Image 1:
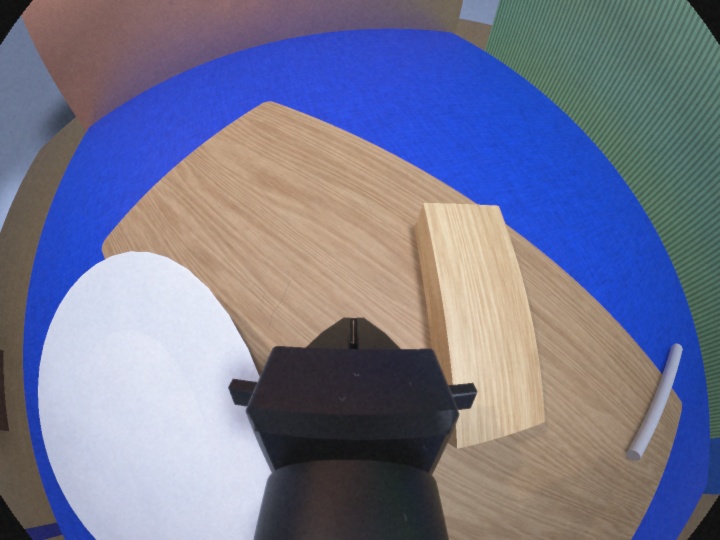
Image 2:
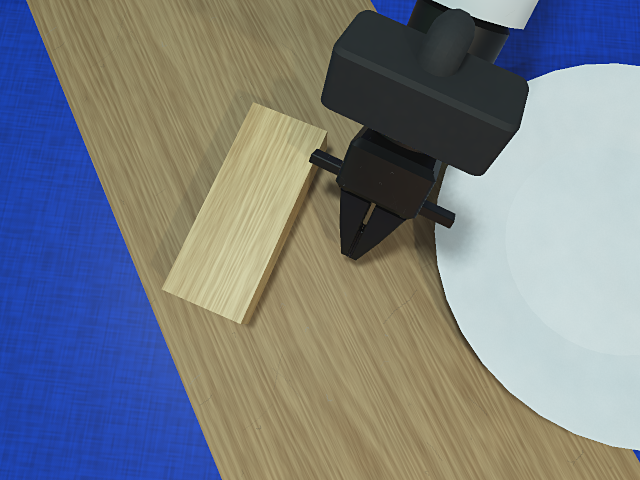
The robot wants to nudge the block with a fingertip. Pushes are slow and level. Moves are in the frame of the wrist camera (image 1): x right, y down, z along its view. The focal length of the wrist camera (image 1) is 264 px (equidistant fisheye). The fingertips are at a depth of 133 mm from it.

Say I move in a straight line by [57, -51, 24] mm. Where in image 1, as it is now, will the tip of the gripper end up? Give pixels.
[446, 233]

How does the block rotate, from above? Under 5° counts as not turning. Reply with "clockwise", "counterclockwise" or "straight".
clockwise

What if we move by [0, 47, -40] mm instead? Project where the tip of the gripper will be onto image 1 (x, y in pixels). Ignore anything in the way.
[352, 448]

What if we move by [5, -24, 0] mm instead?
[363, 279]
